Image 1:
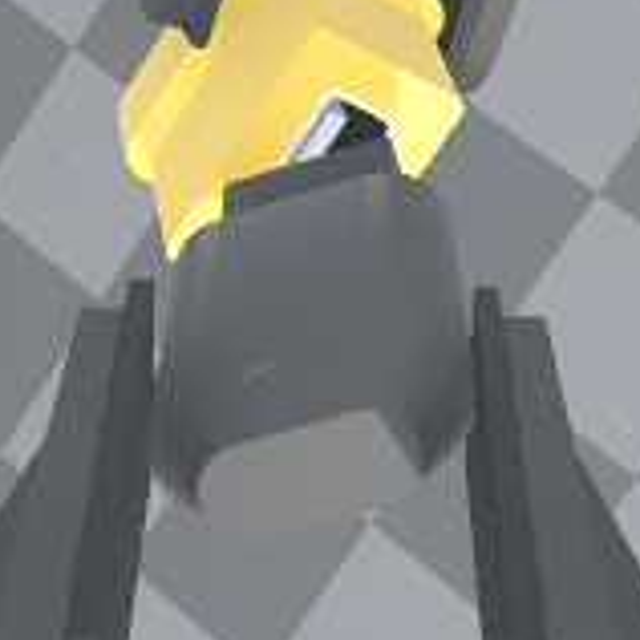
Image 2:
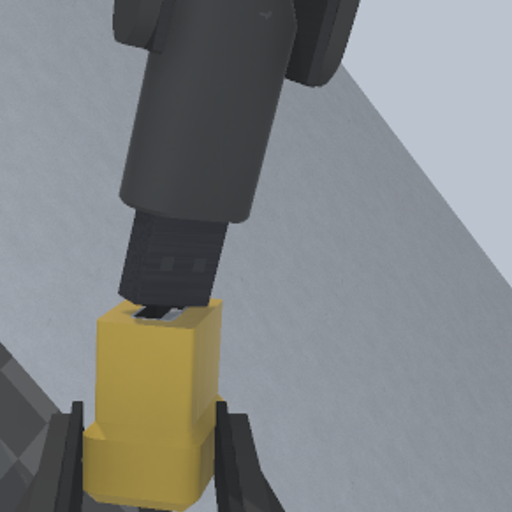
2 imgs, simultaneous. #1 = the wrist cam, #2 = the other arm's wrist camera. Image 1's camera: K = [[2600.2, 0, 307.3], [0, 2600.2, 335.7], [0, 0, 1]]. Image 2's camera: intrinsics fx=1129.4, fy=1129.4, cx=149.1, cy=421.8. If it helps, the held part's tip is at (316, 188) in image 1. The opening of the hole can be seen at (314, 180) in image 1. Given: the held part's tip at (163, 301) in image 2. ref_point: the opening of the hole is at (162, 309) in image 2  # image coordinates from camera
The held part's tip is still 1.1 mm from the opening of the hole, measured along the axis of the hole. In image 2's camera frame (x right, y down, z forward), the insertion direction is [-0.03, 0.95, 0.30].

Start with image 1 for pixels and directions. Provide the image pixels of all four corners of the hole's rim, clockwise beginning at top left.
(332, 93), (392, 125), (296, 264), (236, 236)
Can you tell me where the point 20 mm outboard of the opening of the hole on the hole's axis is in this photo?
(361, 330)
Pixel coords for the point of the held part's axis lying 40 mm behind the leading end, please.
(310, 457)
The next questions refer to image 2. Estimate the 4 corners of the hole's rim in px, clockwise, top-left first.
(132, 317), (155, 299), (191, 302), (170, 320)
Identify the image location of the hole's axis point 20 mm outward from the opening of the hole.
(168, 152)
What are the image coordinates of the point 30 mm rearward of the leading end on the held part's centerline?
(217, 65)
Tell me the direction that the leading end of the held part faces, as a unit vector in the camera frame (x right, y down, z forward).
[-0.22, 0.91, 0.35]
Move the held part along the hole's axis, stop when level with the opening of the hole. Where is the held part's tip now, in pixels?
(162, 309)
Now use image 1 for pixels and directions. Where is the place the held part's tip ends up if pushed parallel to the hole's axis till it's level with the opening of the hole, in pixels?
(313, 180)
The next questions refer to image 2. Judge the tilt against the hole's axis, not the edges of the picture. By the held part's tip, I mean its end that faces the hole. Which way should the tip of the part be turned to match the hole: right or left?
Right
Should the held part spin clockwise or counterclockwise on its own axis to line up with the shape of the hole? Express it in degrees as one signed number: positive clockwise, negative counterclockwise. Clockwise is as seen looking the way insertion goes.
-40
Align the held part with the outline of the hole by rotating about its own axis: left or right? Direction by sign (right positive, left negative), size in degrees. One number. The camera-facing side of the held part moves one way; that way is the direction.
+40
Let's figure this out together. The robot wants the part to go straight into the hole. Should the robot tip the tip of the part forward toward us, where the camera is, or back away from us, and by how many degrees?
Forward toward us, 3 degrees.
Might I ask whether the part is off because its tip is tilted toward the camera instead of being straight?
No
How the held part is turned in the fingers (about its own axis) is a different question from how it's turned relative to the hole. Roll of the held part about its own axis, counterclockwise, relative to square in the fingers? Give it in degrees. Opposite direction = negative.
+19
